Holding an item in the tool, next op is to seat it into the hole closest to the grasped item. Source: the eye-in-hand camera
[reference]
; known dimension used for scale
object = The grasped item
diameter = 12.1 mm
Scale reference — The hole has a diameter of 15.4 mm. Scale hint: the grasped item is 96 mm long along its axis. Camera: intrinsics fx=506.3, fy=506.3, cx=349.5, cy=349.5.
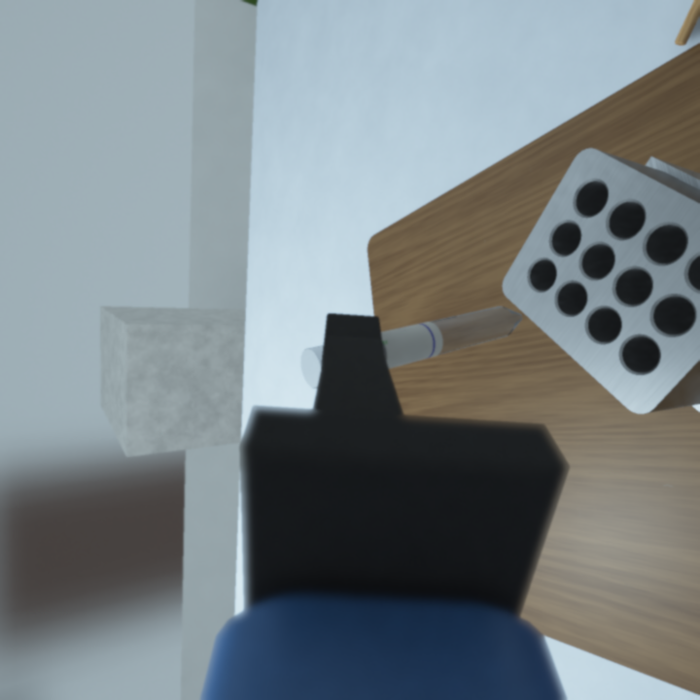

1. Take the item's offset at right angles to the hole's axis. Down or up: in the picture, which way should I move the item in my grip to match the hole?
down

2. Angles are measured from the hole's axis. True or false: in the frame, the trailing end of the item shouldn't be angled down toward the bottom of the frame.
True

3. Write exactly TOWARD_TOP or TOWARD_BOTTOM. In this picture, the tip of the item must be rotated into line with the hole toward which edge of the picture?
TOWARD_BOTTOM

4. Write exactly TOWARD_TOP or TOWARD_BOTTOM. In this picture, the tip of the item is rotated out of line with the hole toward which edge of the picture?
TOWARD_TOP

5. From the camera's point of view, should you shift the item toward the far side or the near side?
The near side

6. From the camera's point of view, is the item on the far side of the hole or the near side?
The far side
